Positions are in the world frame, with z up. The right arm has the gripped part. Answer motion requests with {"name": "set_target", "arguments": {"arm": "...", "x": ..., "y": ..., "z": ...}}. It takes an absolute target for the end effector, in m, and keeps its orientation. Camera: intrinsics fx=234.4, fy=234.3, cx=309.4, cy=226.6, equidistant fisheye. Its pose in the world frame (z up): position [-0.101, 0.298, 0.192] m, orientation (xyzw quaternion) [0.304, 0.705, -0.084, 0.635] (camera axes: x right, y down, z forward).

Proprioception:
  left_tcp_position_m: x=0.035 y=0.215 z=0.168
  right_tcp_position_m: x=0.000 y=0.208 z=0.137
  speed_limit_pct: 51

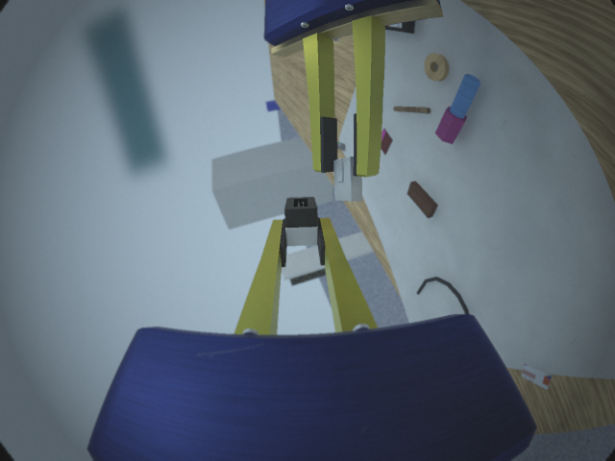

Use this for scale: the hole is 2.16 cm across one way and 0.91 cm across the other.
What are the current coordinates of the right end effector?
x=0.000 y=0.208 z=0.137
